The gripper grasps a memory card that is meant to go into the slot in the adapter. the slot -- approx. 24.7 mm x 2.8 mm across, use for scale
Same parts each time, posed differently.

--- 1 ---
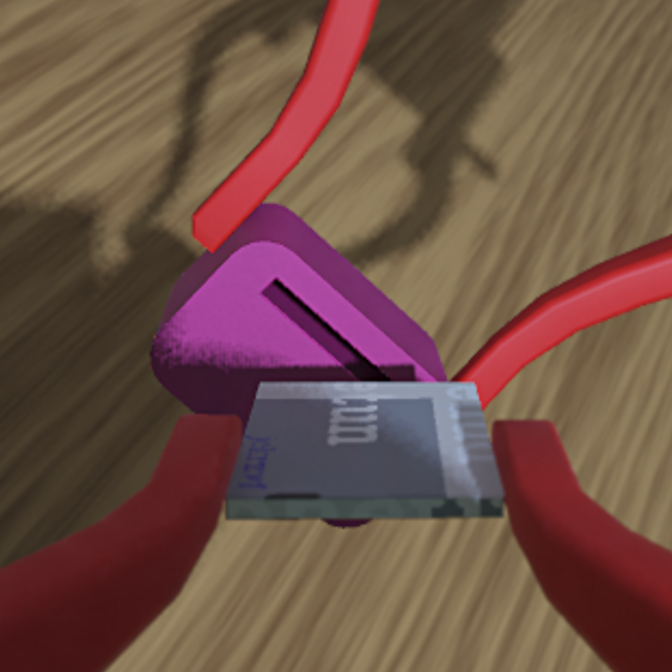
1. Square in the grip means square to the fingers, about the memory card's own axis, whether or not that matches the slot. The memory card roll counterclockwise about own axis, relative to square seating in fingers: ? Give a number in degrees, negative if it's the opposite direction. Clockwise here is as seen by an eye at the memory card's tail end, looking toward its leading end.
+1
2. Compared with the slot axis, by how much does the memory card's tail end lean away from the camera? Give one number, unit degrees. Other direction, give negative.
-3
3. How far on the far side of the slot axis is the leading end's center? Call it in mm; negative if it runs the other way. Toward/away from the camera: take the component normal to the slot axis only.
-3

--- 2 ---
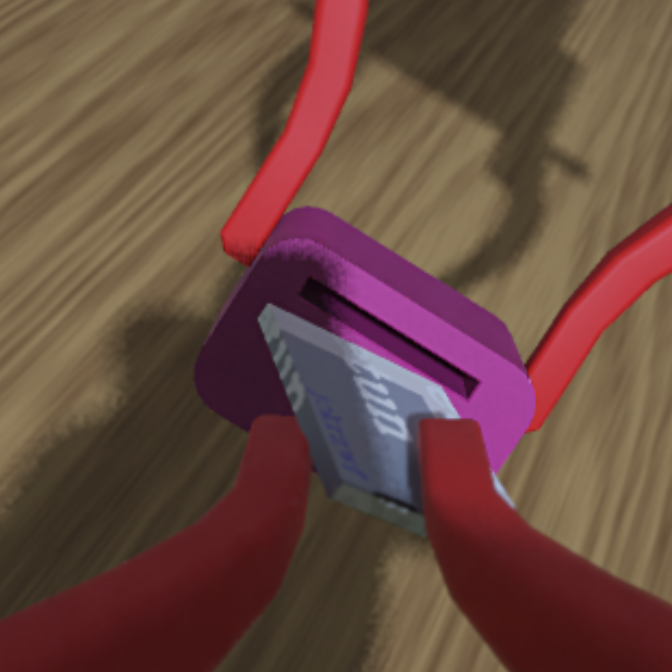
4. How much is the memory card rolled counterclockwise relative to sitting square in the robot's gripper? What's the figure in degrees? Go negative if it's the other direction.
-34
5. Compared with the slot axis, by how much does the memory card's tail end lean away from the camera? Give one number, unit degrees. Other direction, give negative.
+15
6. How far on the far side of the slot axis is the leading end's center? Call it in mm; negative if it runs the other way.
-2

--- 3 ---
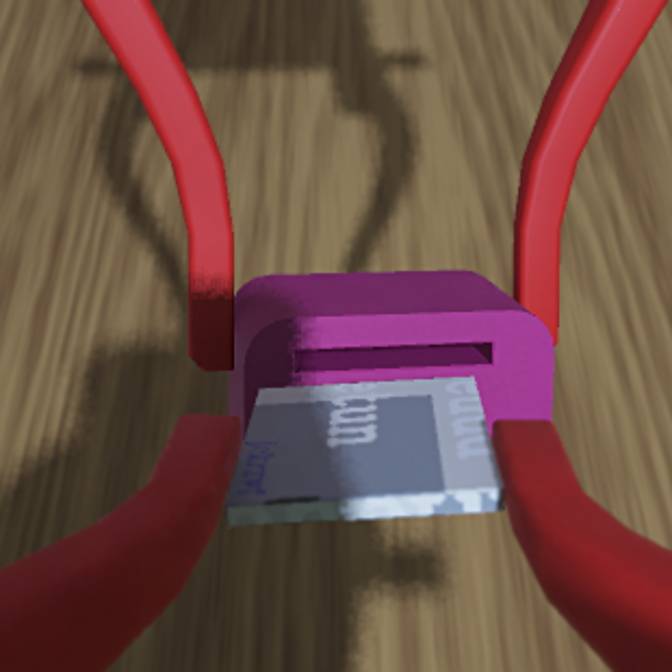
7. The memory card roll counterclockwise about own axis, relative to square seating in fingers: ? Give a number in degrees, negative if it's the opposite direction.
+4
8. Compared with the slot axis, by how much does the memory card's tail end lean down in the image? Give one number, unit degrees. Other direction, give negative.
0

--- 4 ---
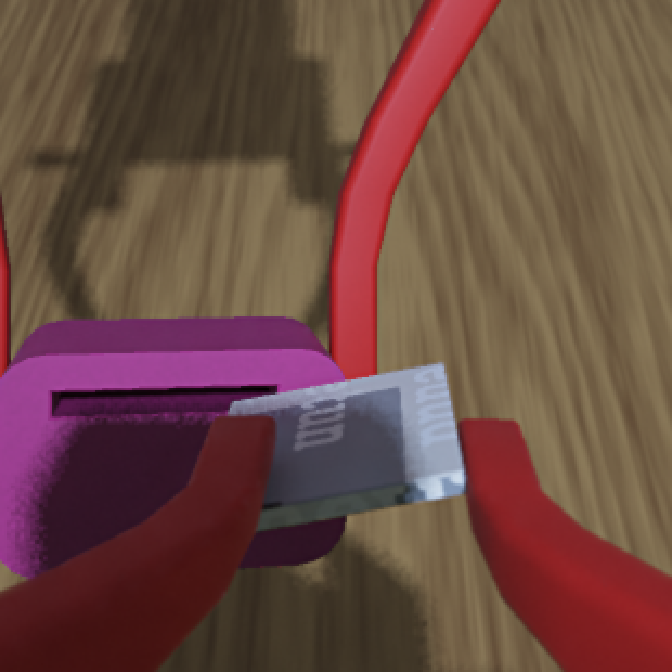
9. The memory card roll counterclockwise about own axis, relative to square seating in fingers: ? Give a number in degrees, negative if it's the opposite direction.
+12
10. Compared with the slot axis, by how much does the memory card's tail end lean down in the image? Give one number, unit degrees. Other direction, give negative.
+6
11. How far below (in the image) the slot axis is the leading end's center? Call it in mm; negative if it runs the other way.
-1

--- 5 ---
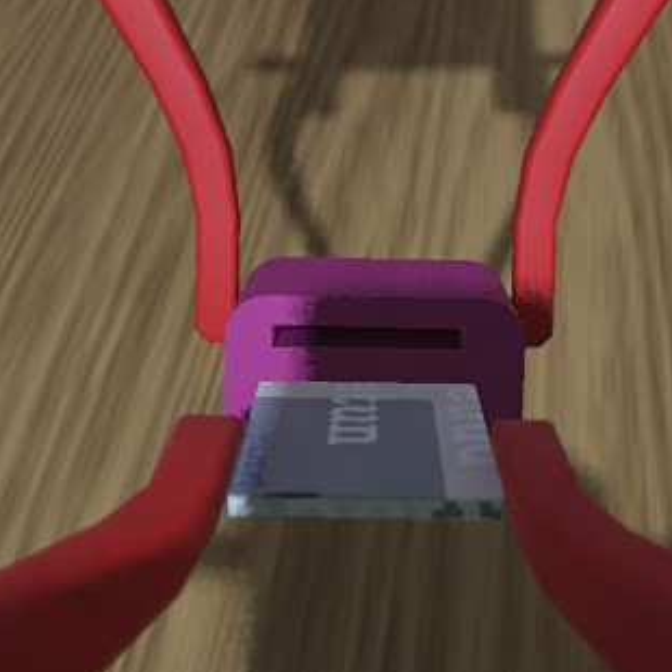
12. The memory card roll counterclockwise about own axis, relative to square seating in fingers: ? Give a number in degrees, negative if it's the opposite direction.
0
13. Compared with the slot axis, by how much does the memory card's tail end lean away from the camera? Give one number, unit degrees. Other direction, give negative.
0
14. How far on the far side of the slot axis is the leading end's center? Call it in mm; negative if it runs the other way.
0

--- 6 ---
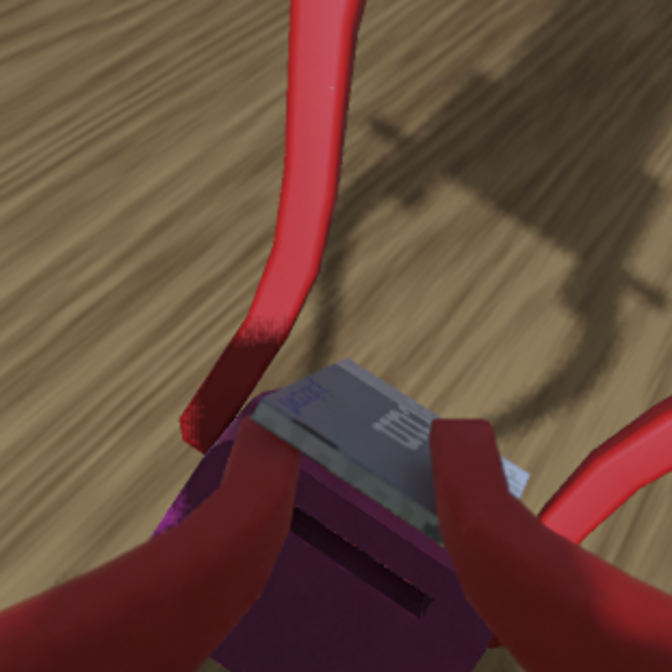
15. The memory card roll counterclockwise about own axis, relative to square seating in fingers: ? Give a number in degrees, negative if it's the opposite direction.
-30
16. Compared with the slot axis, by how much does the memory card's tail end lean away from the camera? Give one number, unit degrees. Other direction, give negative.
-3
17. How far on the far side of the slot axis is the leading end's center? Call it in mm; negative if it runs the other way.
-18

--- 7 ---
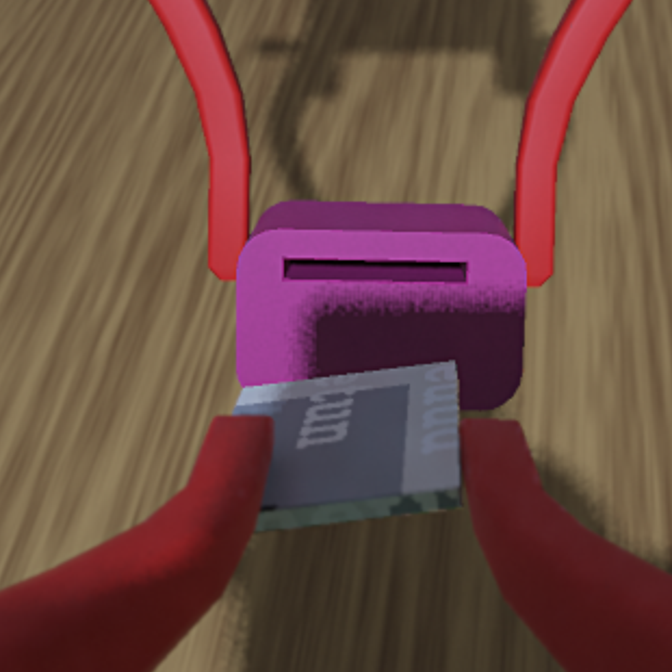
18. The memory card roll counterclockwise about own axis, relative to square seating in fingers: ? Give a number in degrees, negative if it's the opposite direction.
+10
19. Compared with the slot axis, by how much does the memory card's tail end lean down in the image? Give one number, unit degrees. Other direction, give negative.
+3
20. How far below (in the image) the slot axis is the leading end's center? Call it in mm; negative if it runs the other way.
+6

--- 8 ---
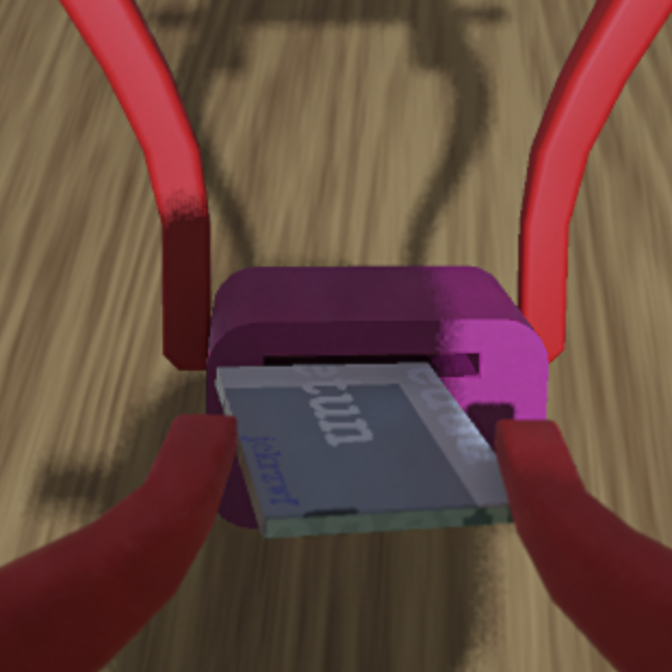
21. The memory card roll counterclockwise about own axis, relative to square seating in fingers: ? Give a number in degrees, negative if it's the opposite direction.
-4
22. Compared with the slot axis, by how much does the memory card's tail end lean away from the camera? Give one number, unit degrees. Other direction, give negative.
+6
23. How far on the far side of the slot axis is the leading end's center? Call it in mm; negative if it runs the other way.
-1
